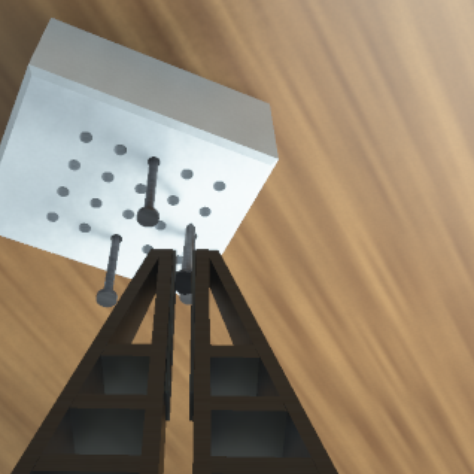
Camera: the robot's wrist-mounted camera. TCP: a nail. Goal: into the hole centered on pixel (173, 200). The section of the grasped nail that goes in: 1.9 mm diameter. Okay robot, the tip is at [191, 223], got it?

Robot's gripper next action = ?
Tilt the nail's back end 2.1° to the right and 17.8° away from the viewer, pivoting on its tip. Move the nail 4 mm to the left and 1 mm toward the viewer. Then guide it straight in.

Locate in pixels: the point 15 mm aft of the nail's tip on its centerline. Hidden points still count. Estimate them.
[188, 252]

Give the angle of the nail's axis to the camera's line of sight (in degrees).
20.7

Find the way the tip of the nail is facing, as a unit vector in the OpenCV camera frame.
[0.04, -0.22, 0.97]

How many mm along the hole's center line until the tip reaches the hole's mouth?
7 mm

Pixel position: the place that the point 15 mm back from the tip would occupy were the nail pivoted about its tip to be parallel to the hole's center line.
[189, 273]

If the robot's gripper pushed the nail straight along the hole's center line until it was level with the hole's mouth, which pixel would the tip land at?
[191, 203]
